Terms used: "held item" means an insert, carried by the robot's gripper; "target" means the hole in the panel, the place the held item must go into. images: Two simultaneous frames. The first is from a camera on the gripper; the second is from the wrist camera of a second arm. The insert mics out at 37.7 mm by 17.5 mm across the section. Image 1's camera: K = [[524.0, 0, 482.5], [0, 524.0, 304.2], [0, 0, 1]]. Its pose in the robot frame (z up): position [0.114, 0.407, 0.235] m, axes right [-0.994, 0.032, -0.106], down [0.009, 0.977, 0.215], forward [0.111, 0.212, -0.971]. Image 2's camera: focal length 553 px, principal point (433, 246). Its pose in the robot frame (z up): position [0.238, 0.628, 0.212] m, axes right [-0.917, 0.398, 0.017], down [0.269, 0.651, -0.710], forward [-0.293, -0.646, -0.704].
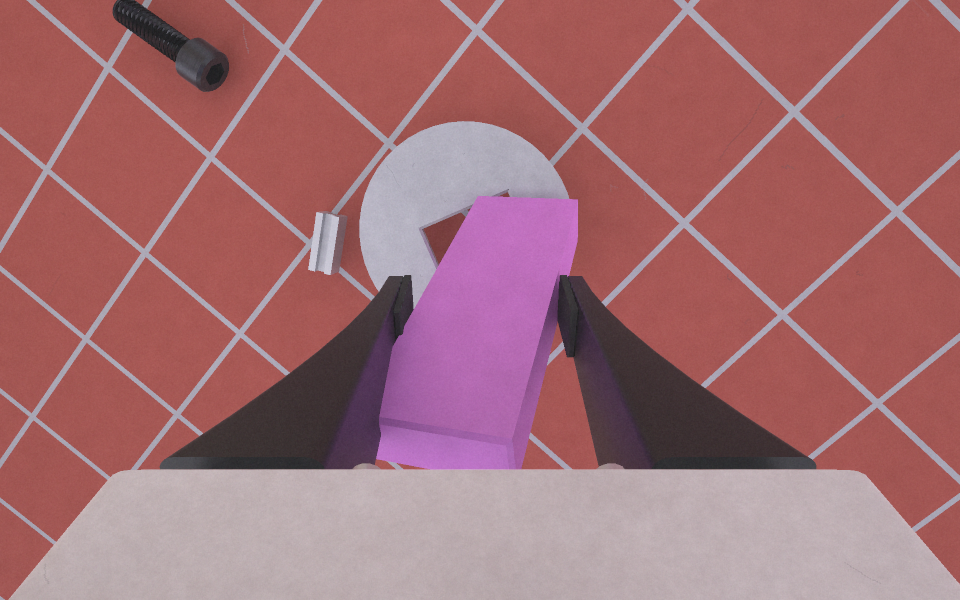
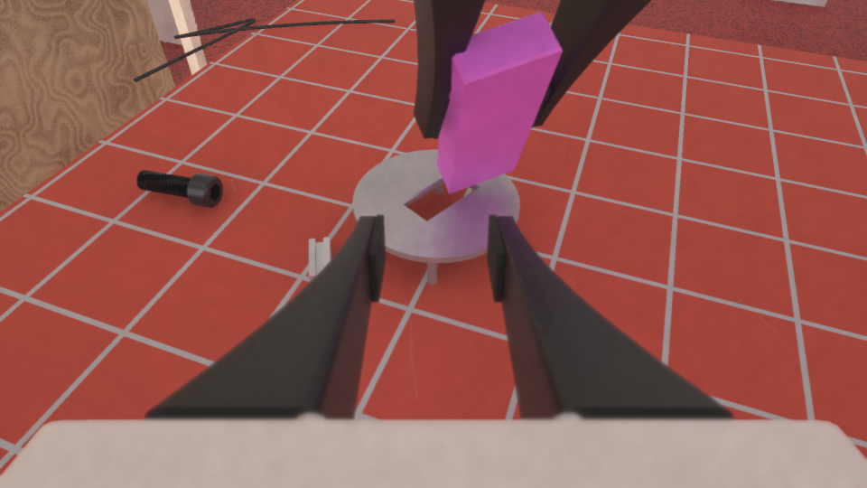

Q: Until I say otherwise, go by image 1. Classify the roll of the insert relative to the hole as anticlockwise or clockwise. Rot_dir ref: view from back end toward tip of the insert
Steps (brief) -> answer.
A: Across its tip, its midline runs from (484, 214) to (575, 218)
Matched to the hole, that would run from (489, 229) to (571, 202)
So it's rolled about 22° clockwise
Answer: clockwise
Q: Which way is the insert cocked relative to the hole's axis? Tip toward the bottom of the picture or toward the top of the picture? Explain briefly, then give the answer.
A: Tip at (528, 216)
50 mm back along its center line: (496, 298)
If it were straight, that would be at (524, 225)
The difference has a component of 76.2 px toward the bottom of the picture
At about 3.3 px/mm, that's 76.2 / 3.3 = 23.1 mm
Its back end leans asin(23.1 / 50) = 28° that way, so its tip points toward the top of the picture
Answer: up
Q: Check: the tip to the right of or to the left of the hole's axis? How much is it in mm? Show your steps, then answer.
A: Tip at (528, 216), hole at (472, 231)
Gap along the axis ≈ 6.8 mm
Pushed straight in, it lands at (528, 215)
Its miss has a component of 56.3 px to the right
Scale that way ≈ 2.51 px/mm
Offset = 56.3 / 2.51 = 22.4 mm
Answer: 22.4 mm right
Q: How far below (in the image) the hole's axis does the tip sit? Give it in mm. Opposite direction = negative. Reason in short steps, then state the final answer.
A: Tip at (528, 216), hole at (472, 231)
Gap along the axis ≈ 6.8 mm
Pushed straight in, it lands at (528, 215)
Its miss has a component of 16.2 px toward the top of the picture
Scale that way ≈ 2.54 px/mm
Offset = 16.2 / 2.54 = 6.4 mm
Answer: -6.4
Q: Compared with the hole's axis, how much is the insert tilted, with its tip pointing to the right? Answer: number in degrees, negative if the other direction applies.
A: 10
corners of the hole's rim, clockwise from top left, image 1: (421, 229), (507, 191), (524, 234), (438, 269)
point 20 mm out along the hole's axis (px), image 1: (465, 235)
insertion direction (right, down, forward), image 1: [0.11, -0.21, 0.97]
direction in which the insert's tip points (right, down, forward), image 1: [0.27, -0.63, 0.73]
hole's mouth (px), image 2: (441, 194)
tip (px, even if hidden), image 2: (475, 168)
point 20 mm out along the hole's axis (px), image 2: (442, 164)
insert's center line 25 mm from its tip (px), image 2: (480, 148)
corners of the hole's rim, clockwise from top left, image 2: (403, 202), (453, 172), (477, 187), (426, 219)
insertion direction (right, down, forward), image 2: [-0.02, 0.71, 0.70]
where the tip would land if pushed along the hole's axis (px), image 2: (474, 178)
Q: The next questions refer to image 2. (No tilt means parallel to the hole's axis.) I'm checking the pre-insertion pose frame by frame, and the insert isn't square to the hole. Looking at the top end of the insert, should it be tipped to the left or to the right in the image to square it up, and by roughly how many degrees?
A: To the left, about 2°
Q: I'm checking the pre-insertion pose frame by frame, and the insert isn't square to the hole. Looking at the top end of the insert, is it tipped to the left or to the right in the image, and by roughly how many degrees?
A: To the right, about 2°
